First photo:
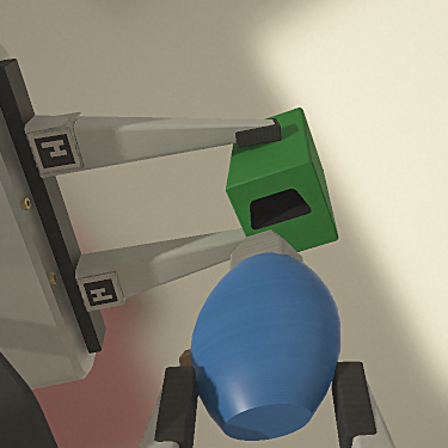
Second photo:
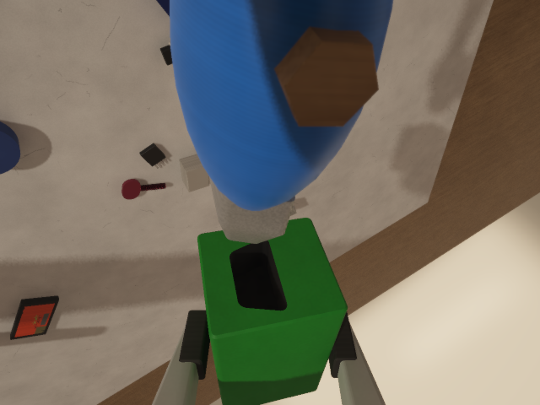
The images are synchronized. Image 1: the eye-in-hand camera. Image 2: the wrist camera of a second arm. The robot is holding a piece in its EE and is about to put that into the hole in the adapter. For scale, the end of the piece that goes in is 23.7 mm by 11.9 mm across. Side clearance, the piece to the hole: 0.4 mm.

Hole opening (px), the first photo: (277, 208)
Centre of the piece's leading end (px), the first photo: (262, 240)
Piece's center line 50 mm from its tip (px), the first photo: (265, 368)
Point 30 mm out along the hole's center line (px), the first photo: (278, 252)
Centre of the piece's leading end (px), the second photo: (237, 221)
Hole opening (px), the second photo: (255, 274)
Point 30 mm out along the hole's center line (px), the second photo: (256, 198)
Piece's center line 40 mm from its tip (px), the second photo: (268, 29)
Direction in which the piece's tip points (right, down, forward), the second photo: [-0.17, 0.70, 0.69]
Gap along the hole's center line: 28 mm
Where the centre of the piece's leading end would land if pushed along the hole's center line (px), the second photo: (240, 289)
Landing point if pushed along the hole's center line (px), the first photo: (262, 200)
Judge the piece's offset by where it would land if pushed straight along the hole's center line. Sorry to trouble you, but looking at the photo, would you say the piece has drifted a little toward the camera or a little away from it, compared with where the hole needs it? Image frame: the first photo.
toward
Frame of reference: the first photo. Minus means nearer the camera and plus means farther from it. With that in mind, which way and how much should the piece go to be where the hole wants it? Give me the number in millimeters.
+3 mm
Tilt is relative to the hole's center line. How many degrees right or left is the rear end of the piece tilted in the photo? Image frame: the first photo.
2° right.
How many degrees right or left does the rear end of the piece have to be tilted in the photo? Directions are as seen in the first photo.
2° left.
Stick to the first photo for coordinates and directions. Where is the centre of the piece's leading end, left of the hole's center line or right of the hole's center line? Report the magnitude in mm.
Left, 5 mm
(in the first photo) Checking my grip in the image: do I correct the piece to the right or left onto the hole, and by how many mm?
Right, 5 mm
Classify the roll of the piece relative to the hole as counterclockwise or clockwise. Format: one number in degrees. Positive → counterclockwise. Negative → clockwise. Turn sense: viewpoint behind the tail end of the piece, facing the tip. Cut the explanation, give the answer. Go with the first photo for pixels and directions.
+1
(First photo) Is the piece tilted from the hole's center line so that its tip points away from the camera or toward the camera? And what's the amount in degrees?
Toward, 7°
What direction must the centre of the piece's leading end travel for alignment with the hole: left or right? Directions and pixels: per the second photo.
Right
